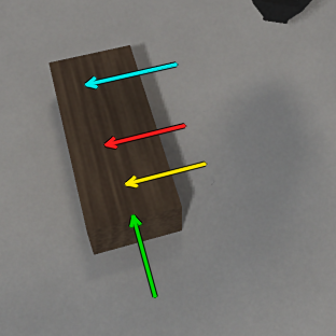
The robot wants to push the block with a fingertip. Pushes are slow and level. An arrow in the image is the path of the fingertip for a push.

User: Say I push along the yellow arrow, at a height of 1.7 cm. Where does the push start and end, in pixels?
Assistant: From (204, 163) to (127, 183)

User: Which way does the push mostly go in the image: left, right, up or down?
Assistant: left

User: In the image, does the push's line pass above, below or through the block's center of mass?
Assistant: Below it

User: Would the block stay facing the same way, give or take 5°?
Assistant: No
